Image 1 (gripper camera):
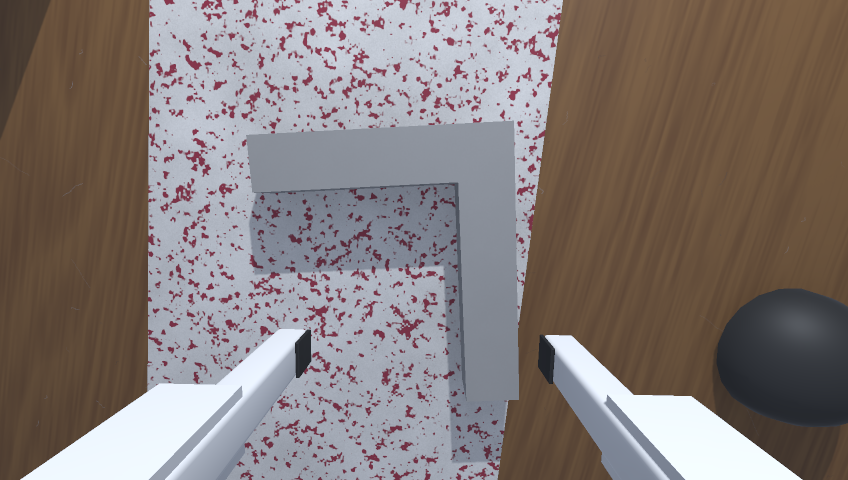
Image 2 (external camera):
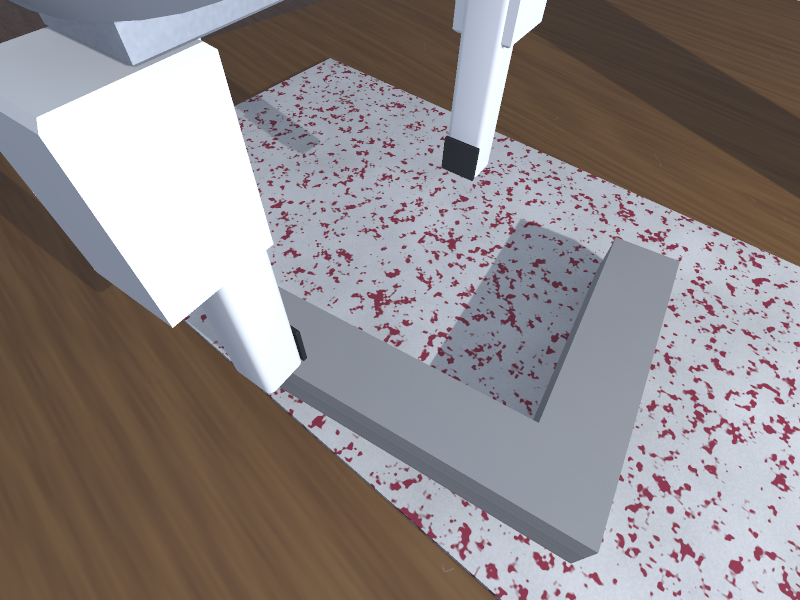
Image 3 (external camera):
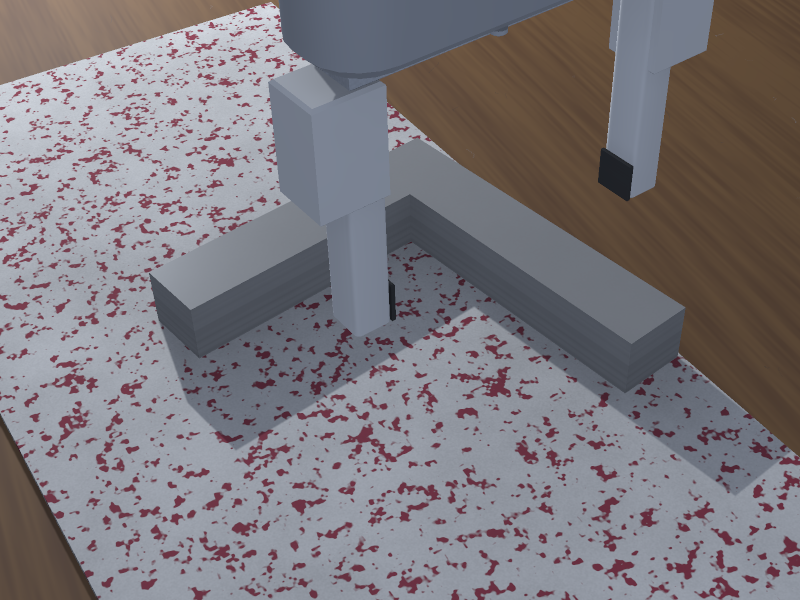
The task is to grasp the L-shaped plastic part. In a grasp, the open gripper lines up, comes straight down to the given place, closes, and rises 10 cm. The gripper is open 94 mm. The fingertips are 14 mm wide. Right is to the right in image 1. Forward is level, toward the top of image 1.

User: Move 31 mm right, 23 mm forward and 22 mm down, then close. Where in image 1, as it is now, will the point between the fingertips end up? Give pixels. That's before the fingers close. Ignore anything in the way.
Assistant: [492, 281]

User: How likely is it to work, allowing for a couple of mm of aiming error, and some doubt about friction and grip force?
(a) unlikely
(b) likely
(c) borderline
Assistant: a
